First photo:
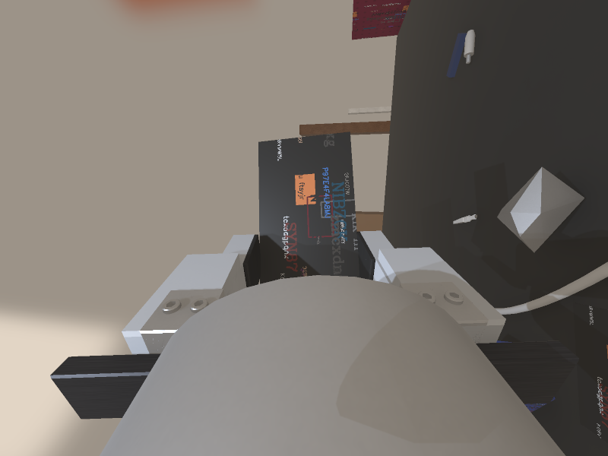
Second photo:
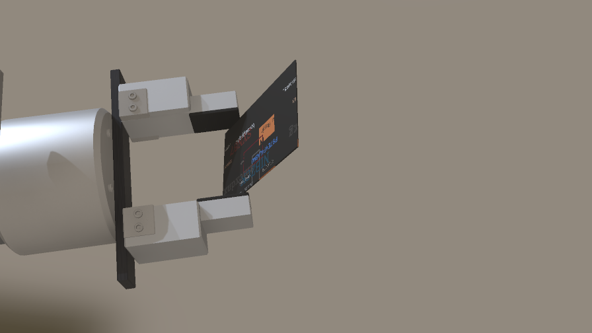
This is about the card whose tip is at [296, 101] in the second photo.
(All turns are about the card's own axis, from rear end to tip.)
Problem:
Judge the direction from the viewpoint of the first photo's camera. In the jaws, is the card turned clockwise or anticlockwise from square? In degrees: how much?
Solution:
anticlockwise, 8 deg

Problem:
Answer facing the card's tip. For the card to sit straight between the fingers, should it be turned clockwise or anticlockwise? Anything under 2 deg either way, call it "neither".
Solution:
anticlockwise

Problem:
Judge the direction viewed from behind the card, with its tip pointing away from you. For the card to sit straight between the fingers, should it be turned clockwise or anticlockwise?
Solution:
clockwise

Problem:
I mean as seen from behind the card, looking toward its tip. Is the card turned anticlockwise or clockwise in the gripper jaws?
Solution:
anticlockwise
